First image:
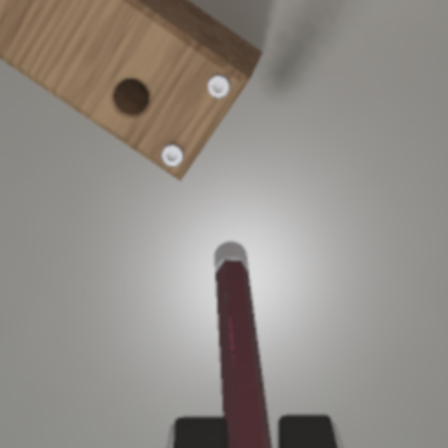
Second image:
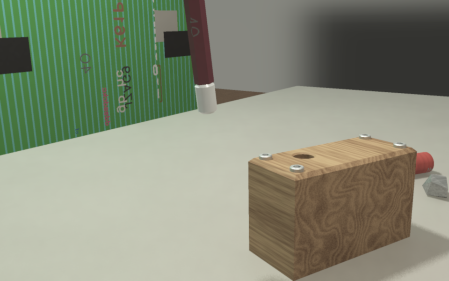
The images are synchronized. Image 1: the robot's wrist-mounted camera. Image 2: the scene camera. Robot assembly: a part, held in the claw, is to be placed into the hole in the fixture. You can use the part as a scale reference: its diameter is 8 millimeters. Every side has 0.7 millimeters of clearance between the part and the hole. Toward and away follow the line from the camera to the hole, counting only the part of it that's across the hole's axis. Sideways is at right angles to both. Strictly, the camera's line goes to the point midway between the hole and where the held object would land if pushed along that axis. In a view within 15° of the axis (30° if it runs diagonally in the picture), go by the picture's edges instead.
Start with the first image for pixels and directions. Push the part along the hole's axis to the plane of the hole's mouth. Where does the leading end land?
(239, 227)
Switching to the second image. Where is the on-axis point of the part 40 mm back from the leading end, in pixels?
(195, 12)
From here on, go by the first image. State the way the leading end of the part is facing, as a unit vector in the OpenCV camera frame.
[0.01, -0.40, 0.92]
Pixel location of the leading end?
(230, 255)
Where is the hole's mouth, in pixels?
(130, 97)
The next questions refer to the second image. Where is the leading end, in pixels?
(207, 112)
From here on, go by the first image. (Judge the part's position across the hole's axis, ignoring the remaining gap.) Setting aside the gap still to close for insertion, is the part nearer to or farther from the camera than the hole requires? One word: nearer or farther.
farther
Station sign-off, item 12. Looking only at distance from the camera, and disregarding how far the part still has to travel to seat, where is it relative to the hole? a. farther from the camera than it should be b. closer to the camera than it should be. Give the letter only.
a
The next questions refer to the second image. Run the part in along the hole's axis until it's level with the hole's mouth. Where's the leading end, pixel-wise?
(209, 164)
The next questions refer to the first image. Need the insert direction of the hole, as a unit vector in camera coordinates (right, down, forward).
[0.14, -0.37, 0.92]
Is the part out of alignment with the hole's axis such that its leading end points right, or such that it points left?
Left
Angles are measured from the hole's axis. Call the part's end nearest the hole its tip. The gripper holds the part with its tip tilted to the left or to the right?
The tip is tilted to the left.
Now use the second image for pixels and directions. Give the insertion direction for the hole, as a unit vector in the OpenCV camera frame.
[0.02, 0.97, 0.24]
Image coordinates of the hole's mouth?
(303, 155)
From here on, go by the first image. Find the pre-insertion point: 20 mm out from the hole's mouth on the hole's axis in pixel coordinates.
(115, 113)
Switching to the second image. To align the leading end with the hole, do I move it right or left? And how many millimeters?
Right, 41 mm
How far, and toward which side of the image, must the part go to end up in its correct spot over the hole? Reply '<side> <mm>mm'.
right 41mm
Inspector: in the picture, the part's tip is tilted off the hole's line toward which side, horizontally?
Right
